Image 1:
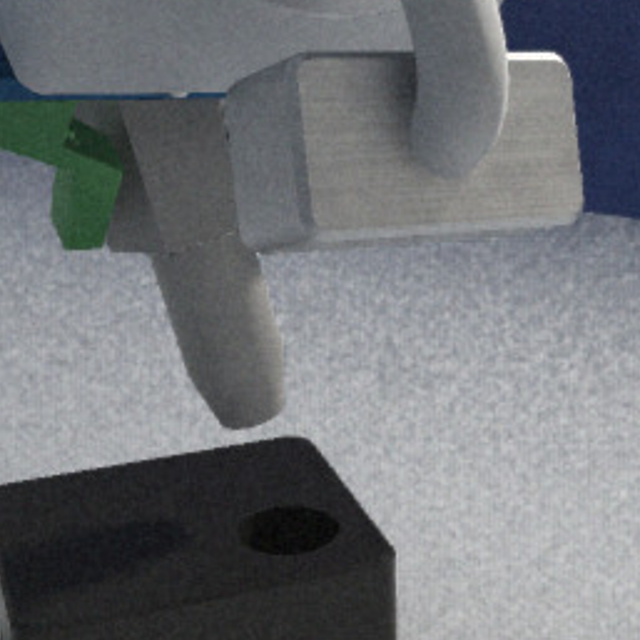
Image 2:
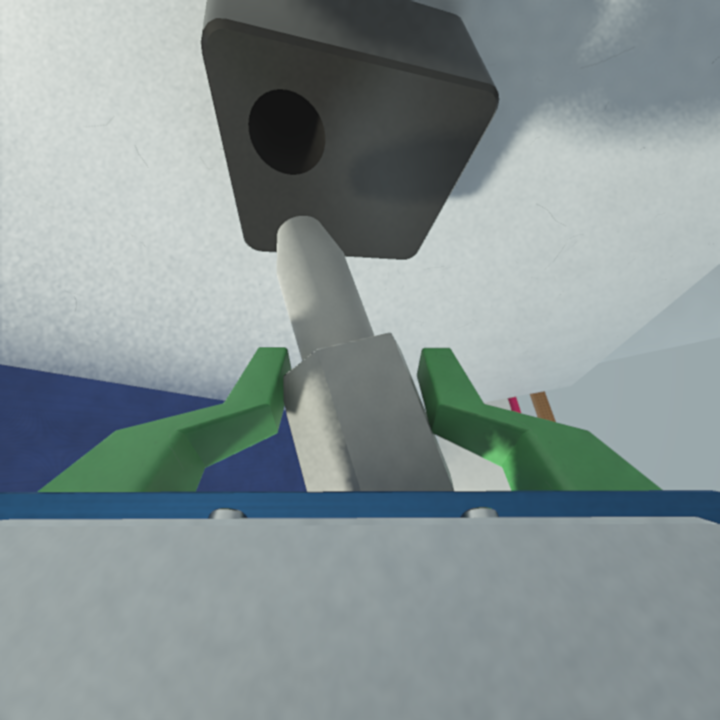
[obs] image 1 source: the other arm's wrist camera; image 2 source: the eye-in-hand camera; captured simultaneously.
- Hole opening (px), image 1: (288, 529)
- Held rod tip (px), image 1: (252, 412)
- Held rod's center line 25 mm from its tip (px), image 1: (222, 316)
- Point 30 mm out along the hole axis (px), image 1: (281, 410)
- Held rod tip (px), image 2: (300, 235)
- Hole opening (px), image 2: (288, 137)
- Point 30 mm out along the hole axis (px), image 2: (291, 207)
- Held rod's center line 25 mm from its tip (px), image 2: (321, 297)
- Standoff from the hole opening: 0.0236 m
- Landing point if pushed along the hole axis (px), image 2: (297, 186)
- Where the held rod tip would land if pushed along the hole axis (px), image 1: (257, 503)
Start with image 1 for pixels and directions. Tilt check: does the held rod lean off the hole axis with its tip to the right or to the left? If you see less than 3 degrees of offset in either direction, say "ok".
Right
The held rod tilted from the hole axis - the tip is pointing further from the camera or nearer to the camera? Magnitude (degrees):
1 degree further
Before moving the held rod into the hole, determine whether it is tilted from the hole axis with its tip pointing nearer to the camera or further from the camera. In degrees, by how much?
1 degree further
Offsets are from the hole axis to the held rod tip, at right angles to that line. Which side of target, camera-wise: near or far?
Far.
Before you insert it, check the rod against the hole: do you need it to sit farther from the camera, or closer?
Closer
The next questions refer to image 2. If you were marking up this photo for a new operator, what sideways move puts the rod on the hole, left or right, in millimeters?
Left, 2.2 mm
